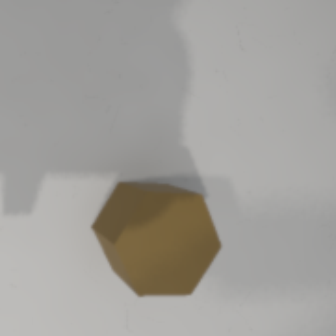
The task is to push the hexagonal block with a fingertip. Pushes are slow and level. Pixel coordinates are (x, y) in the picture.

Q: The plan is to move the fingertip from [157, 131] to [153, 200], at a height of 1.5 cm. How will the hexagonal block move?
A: It slides along with almost no turn.
